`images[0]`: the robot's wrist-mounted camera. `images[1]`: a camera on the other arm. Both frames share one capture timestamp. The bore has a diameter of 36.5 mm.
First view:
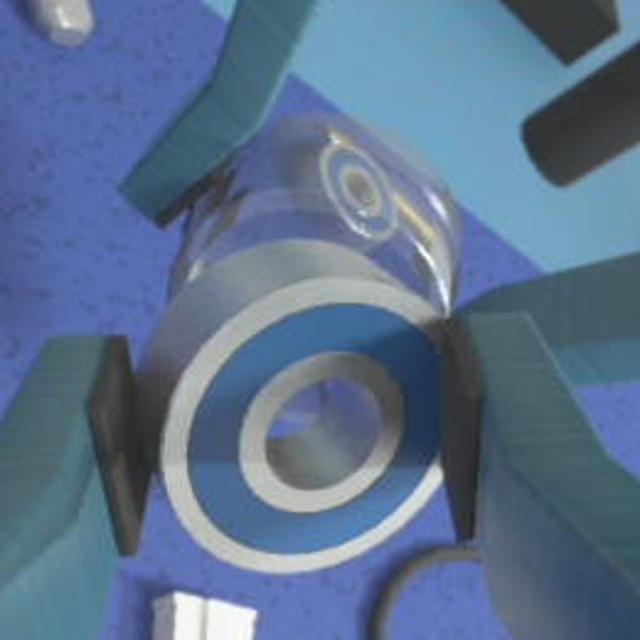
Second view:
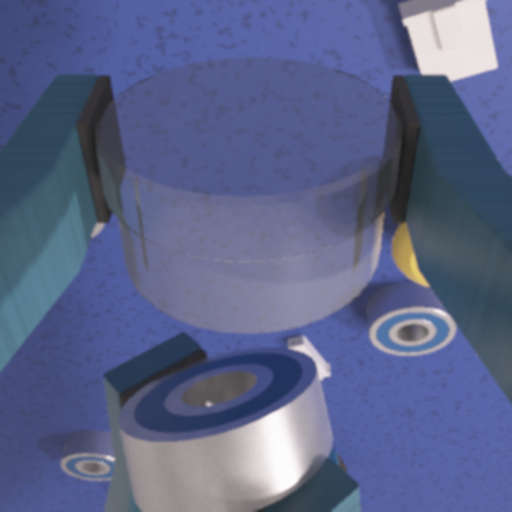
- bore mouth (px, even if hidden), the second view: (252, 238)
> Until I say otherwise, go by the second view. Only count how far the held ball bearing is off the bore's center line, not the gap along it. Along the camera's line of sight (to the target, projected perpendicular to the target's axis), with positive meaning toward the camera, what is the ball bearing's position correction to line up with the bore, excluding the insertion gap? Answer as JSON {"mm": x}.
{"mm": -7}
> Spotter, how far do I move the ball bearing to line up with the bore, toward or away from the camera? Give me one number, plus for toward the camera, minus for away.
-7 mm
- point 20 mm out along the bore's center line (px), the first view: (284, 404)
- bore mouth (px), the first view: (305, 319)
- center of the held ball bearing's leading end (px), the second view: (219, 387)
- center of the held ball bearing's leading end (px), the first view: (281, 385)
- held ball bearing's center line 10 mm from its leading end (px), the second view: (231, 442)
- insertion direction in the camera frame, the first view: [0.14, -0.62, 0.77]
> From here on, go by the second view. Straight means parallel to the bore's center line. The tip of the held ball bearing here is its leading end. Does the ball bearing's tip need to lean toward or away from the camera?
It needs to lean toward the camera.
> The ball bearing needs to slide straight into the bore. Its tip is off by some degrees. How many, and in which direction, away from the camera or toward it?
30.6 degrees, away from the camera.
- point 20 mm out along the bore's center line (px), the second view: (254, 323)
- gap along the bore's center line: 28 mm
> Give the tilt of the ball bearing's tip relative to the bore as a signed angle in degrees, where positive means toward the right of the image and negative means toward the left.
-9.8°
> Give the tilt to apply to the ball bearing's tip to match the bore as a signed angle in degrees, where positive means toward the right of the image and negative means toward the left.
+9.8°
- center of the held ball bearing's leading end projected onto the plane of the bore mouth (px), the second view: (211, 268)
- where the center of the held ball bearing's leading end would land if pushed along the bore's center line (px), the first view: (312, 264)
